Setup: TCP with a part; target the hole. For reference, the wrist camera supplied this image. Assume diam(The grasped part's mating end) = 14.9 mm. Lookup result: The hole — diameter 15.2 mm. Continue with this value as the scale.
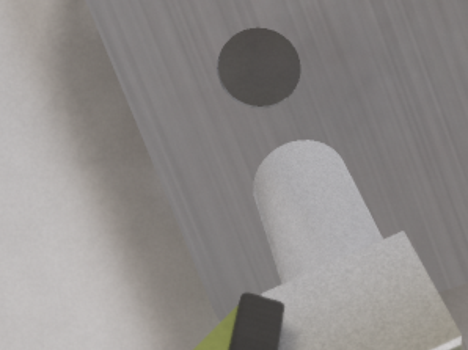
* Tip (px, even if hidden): x=298, y=178
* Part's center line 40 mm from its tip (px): x=356, y=318
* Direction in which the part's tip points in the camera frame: [-0.25, -0.29, 0.92]

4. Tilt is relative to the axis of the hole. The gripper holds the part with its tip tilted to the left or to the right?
The tip is tilted to the left.

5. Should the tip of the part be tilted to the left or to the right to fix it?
The tip should be tilted to the right.

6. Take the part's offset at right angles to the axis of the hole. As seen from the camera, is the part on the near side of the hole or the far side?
far

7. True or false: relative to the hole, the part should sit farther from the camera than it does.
False
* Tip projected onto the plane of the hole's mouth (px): x=310, y=122
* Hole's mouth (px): x=258, y=68
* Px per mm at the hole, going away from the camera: 5.3
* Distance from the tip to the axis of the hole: 14 mm
